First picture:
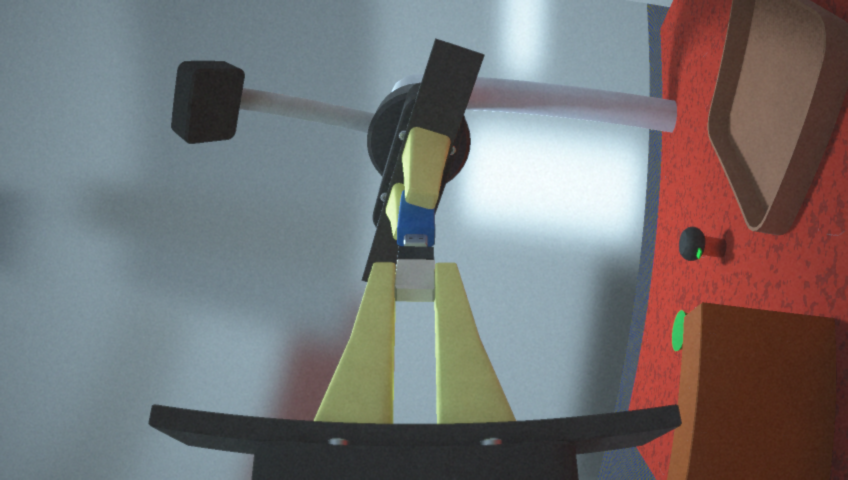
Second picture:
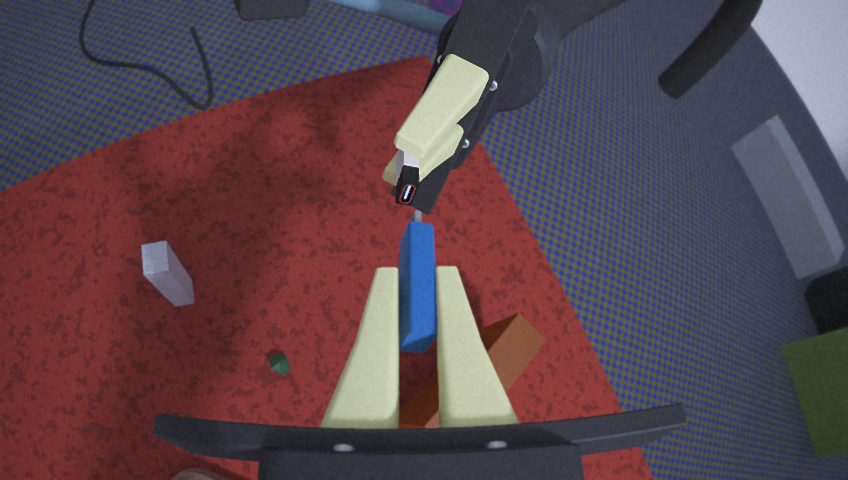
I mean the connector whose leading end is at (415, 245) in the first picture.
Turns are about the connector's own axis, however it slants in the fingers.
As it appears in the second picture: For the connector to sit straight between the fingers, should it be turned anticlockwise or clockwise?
anticlockwise
